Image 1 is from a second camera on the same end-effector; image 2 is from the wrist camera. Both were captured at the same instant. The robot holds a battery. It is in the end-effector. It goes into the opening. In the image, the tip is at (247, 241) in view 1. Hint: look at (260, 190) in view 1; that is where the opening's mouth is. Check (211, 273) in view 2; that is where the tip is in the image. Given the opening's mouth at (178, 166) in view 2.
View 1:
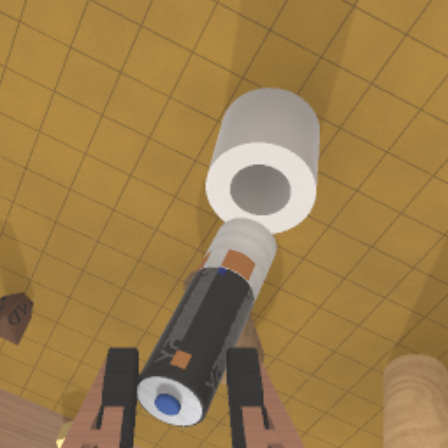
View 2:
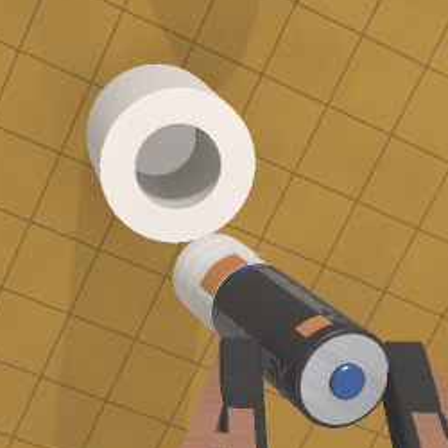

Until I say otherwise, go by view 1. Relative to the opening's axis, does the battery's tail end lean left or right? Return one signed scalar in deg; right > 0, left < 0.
-10

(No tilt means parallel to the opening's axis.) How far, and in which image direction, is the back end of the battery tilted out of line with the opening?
10° to the left

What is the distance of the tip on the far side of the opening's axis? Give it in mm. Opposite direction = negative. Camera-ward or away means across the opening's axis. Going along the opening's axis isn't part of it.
-10.2

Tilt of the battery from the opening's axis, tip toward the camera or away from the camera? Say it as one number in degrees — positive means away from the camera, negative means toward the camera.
-1

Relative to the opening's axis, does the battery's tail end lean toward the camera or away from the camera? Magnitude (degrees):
Away, 1°
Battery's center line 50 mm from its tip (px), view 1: (169, 402)
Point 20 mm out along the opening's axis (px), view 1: (253, 233)
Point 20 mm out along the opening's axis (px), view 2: (195, 191)
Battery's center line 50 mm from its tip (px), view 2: (344, 379)
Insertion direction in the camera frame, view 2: [-0.14, -0.34, 0.93]
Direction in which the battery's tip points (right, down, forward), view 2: [-0.32, -0.32, 0.89]
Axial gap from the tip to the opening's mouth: 37.0 mm
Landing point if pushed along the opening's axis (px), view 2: (178, 217)
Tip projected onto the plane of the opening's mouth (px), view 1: (261, 159)

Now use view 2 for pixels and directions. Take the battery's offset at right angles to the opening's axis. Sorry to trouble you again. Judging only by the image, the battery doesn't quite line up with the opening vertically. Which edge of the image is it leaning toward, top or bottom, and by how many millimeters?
Bottom, 10.3 mm

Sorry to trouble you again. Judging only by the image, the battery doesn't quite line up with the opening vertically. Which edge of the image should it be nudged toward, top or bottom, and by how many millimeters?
Top, 10.3 mm
